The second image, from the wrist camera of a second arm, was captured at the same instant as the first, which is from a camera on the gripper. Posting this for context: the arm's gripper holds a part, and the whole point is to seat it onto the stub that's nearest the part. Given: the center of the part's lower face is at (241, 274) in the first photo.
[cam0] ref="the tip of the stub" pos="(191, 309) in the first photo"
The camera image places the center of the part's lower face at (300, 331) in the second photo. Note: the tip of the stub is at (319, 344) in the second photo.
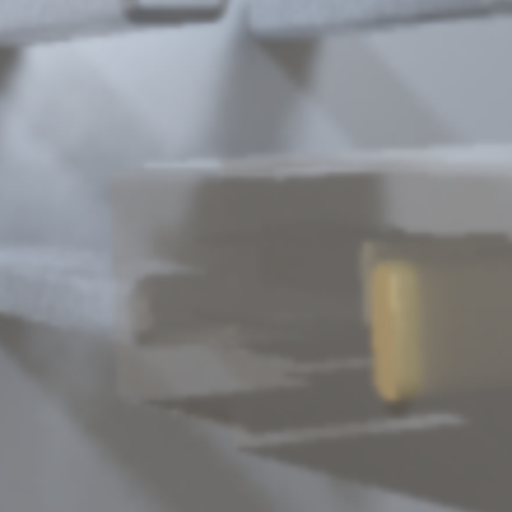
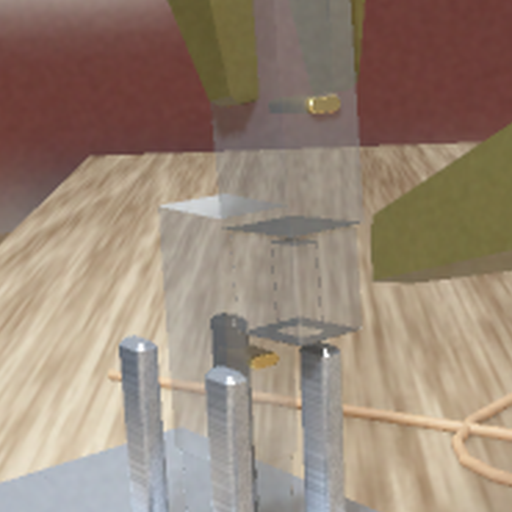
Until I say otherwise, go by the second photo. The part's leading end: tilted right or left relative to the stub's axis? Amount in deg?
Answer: 2.2 degrees right
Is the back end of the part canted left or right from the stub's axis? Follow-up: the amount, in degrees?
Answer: 2.2 degrees left
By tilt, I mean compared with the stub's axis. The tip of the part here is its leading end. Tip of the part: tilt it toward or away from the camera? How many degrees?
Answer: Away, 2.7°
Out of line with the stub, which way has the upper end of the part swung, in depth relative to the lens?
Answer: Away from the lens
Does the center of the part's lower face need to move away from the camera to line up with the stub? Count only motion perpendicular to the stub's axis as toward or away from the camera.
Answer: No
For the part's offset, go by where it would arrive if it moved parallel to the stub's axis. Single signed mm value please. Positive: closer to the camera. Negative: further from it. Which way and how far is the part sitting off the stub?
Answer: -1
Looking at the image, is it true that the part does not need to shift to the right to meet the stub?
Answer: No
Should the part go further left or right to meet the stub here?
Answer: right
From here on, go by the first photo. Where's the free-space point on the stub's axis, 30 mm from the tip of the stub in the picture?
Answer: (360, 341)
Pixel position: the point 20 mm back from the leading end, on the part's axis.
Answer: (371, 289)
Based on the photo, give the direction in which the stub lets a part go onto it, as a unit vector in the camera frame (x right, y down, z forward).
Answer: [-0.42, 0.05, 0.90]
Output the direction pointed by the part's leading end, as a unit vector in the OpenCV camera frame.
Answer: [-0.48, 0.05, 0.88]
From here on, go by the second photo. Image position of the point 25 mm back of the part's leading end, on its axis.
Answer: (290, 206)
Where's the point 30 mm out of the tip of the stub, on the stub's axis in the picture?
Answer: (315, 195)
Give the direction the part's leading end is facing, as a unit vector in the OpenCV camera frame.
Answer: [0.07, 0.96, 0.26]
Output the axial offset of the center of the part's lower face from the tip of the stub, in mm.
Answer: 3
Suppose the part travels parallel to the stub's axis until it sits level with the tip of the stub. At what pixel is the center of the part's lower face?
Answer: (300, 344)
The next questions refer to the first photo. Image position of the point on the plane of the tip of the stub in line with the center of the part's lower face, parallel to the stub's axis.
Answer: (227, 272)
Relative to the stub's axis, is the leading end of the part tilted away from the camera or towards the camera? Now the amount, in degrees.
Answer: 3.4 degrees towards
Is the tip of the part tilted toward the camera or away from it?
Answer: toward
